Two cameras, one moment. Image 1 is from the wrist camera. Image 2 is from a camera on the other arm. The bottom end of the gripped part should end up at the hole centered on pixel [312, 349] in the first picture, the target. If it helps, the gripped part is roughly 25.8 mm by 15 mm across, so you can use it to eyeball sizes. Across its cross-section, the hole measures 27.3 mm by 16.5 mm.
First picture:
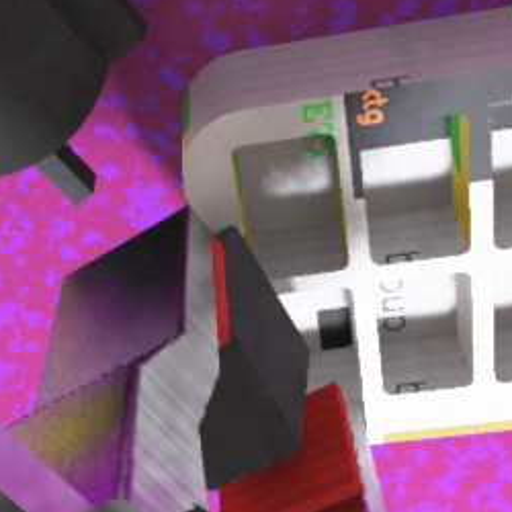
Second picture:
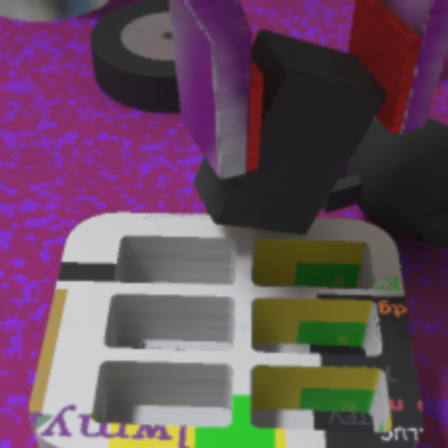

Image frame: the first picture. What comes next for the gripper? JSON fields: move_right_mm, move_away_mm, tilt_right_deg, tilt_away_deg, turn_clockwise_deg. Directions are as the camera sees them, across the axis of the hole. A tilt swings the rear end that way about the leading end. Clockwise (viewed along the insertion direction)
{"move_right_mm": 12.5, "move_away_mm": 15.7, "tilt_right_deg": 6, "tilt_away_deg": 22, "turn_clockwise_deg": 23}

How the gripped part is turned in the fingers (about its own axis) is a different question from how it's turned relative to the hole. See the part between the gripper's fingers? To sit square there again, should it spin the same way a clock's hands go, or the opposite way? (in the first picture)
It should spin the opposite way to a clock's hands, by 3°.

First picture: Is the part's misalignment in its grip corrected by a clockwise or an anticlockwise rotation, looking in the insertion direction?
Anticlockwise
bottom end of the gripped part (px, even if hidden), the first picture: (235, 308)
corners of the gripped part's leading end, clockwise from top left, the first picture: (162, 265), (233, 225), (309, 352), (236, 387)
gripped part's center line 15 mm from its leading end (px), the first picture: (224, 339)
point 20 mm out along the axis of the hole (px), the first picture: (324, 433)
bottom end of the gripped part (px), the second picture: (249, 209)
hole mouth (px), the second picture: (176, 259)
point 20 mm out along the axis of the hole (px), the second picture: (173, 183)
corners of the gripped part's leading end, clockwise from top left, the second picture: (193, 183), (281, 196), (304, 235), (214, 224)
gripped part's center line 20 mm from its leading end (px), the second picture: (289, 132)
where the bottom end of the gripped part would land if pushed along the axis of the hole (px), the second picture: (248, 229)
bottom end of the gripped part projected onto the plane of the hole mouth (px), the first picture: (234, 288)

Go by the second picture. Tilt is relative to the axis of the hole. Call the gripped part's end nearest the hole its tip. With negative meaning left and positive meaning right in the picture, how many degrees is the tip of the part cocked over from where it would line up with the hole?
-22°

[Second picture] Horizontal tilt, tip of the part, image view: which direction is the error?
Left
